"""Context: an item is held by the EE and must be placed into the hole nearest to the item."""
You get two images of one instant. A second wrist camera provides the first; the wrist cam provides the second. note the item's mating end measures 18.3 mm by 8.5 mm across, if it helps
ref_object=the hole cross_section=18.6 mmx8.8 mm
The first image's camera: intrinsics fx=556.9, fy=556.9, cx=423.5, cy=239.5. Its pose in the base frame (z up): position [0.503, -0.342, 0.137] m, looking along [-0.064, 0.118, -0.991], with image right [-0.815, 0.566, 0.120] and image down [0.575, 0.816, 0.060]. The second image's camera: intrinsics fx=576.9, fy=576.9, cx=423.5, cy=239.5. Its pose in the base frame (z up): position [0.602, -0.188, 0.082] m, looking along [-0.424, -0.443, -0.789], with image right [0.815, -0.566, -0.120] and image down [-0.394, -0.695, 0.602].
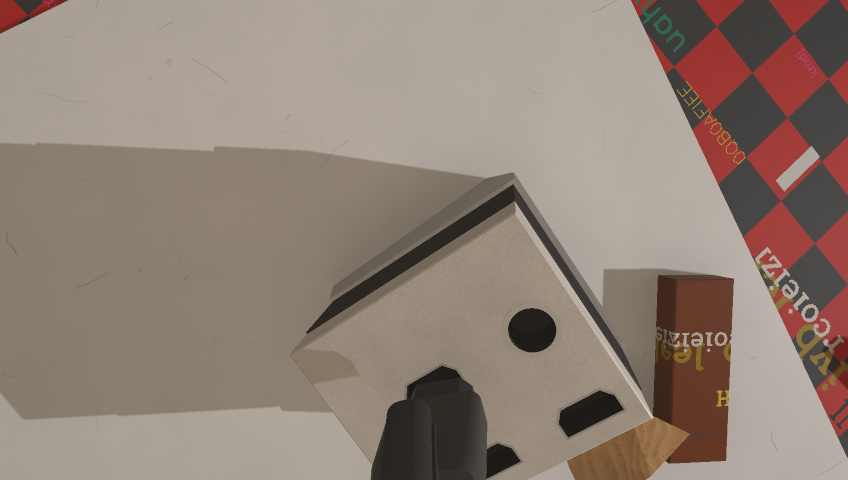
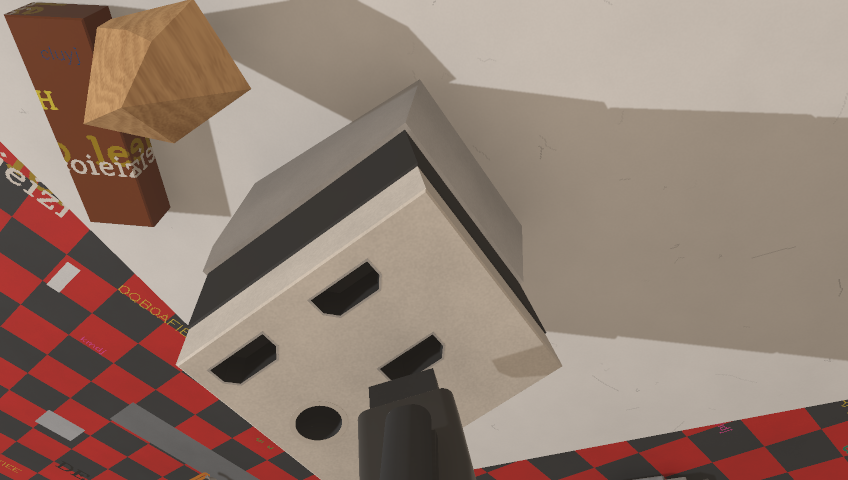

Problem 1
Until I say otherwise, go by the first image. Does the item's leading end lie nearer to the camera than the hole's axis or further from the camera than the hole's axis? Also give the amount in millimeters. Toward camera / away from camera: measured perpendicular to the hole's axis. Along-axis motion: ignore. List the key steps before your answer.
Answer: The first image: tip at (442, 393), hole at (432, 387)
The second image: tip at (404, 388), hole at (414, 360)
Let g be the gap along the axis, d the offset away from the first image's camera, and s the offset to the right in the first image
s ≈ 3.2 mm
In the first image it looks 1.0 mm out along the axis: 0.49 g + 0.87 d - 0.02 s = 1.0
In the second image it looks 6.8 mm out along the axis: 0.63 g - 0.73 d - 0.26 s = 6.8
Solving: g = 8.2 mm, d = -3.4 mm
Answer: nearer, 3.4 mm
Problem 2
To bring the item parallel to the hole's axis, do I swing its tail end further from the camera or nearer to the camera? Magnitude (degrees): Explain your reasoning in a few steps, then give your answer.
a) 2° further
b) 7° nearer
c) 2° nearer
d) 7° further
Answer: If it were straight, the item would be seen about 30° from end-on
It's seen about 32° from end-on
Its tail end leans 32 - 30 = 2° further from the camera, so its tip points nearer to the camera
Answer: c
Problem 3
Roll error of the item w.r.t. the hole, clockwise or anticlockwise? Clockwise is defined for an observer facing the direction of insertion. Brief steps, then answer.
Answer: Across its tip, its midline runs from (411, 398) to (473, 388)
Matched to the hole, that would run from (416, 407) to (468, 378)
So it's rolled about 20° clockwise
Answer: clockwise
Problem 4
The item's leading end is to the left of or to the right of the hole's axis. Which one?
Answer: right
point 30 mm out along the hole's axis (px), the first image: (418, 445)
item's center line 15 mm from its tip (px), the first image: (437, 424)
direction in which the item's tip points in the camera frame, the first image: [0.12, -0.29, 0.95]
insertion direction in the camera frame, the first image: [0.14, -0.23, 0.96]
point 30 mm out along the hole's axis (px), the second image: (430, 440)
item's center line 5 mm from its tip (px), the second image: (406, 400)
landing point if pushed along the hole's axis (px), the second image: (401, 369)
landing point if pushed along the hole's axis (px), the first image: (445, 379)
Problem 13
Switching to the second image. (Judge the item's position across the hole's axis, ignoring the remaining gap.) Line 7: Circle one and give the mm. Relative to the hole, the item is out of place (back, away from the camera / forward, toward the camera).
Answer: Back, away from the camera, 2.2 mm
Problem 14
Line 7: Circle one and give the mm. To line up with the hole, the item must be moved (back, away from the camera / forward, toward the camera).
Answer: Forward, toward the camera, 2.2 mm
